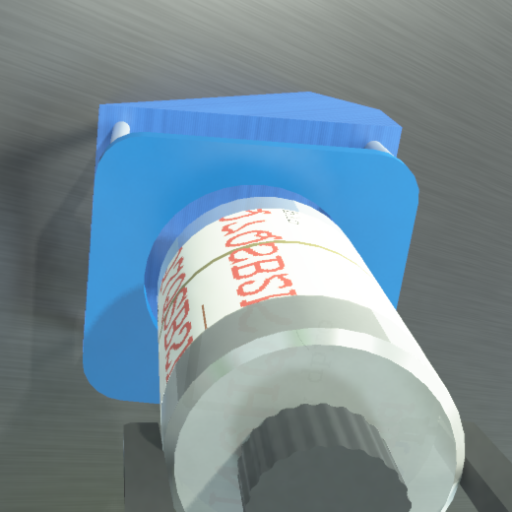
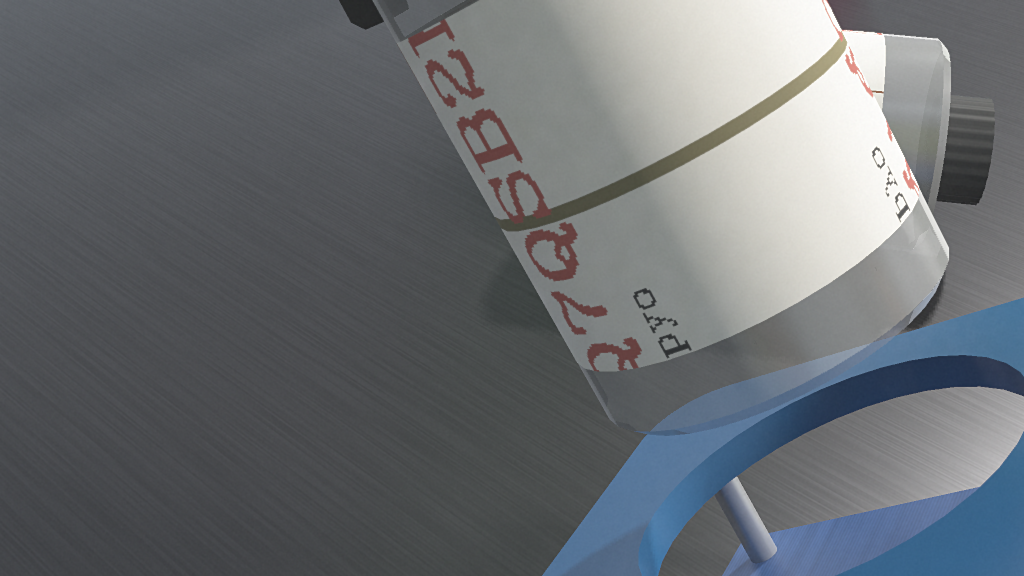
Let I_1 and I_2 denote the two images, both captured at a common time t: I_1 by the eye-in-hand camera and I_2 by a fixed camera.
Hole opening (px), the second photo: [825, 470]
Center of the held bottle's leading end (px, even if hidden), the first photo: [257, 290]
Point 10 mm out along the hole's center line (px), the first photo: [252, 299]
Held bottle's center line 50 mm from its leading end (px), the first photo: [289, 392]

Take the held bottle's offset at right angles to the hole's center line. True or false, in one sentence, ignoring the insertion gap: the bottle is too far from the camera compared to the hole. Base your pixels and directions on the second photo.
True, it is too far from the camera.
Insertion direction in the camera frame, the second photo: [0.49, 0.85, 0.20]
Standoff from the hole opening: 17.8 mm
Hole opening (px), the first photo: [248, 284]
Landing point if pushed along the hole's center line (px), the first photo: [250, 263]
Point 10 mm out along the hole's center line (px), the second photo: [792, 408]
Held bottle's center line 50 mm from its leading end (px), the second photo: [604, 12]
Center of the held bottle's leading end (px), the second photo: [778, 338]
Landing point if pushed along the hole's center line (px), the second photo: [836, 447]

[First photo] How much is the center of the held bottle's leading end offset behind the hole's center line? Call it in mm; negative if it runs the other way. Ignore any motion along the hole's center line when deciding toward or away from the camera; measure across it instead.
-5.9

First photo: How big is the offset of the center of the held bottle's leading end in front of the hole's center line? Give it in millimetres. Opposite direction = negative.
5.9

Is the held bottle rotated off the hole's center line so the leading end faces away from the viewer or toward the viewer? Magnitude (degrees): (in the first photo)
0°

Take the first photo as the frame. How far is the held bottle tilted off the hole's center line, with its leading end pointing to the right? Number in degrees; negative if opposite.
0
